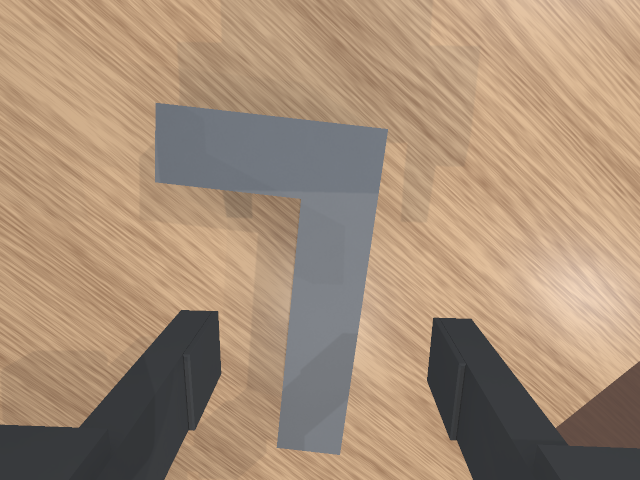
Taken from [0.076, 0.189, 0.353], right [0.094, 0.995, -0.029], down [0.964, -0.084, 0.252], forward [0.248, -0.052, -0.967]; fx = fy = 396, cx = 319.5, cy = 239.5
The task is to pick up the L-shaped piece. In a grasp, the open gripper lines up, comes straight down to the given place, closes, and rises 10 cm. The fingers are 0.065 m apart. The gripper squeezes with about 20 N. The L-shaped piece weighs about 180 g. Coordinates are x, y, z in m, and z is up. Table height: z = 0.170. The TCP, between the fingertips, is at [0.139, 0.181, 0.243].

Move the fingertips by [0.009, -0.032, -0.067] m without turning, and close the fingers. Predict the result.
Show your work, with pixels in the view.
Open fingertips: [195, 295] and [329, 299]
Their height above the table: 0.006 m
Way in: a finger hits the L-shaped piece at [333, 303].
Answer: A finger hits the L-shaped piece on the way in.
